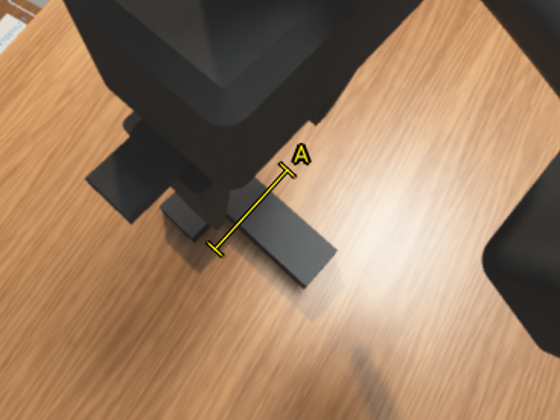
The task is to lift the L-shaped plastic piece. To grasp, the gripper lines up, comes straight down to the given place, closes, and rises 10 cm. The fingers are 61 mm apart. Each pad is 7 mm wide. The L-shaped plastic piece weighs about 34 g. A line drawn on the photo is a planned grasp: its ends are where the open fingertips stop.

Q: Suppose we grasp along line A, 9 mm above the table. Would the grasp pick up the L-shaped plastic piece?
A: Yes
